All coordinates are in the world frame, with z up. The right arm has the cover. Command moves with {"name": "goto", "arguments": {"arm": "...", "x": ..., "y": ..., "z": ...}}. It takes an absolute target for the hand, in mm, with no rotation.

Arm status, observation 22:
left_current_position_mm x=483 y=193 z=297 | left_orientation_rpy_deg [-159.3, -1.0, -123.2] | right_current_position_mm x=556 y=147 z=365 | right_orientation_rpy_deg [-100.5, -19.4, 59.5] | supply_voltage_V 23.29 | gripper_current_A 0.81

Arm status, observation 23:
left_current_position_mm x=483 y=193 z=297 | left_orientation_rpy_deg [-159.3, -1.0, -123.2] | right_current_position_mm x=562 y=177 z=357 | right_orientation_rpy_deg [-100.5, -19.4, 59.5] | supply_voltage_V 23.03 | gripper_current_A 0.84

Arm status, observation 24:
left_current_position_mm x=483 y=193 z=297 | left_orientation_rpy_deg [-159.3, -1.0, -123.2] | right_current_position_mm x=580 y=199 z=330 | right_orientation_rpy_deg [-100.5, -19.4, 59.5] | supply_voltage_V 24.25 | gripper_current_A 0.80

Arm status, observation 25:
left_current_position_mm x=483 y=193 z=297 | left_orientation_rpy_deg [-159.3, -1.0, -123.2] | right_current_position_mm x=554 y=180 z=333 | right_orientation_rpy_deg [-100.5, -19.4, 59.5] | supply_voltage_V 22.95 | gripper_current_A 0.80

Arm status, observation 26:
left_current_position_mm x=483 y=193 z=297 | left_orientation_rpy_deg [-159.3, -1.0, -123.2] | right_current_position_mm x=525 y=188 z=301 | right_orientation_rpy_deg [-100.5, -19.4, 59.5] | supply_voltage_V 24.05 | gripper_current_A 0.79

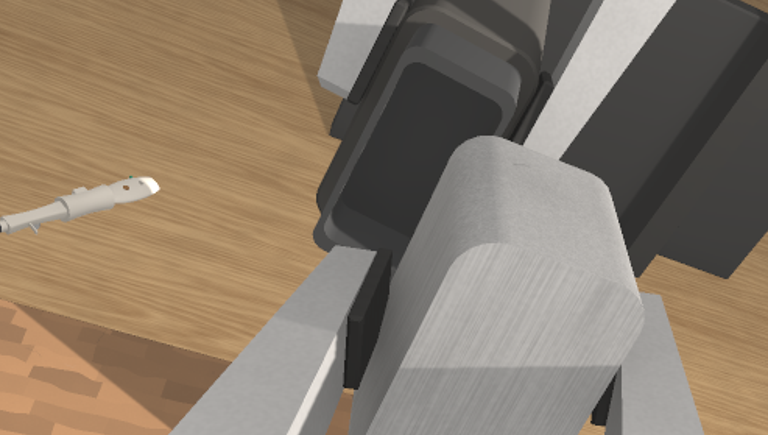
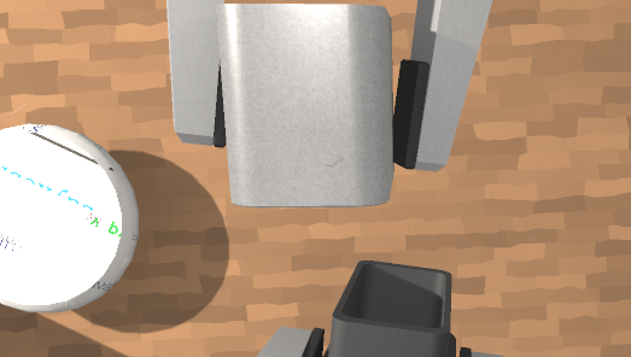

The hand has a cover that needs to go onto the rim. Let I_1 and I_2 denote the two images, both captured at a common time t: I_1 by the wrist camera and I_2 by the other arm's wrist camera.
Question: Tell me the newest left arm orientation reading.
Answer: [-159.3, -1.0, -123.2]
